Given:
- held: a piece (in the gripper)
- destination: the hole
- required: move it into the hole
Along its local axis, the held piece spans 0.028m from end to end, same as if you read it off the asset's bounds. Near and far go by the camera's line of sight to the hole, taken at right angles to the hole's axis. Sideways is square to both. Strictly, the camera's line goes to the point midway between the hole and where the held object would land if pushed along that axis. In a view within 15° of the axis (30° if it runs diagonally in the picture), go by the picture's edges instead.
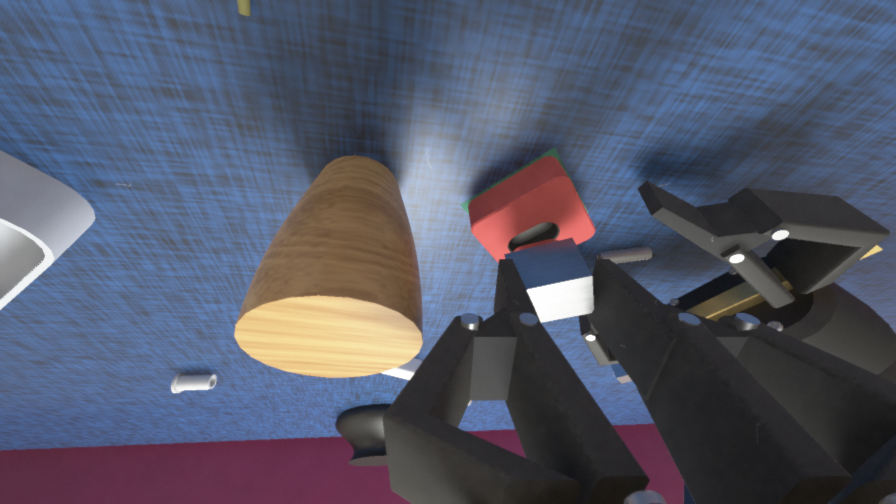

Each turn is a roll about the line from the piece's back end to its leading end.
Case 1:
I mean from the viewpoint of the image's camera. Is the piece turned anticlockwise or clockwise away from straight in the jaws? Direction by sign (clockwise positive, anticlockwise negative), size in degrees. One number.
-20
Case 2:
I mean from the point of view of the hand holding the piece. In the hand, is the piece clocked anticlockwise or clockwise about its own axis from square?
Anticlockwise
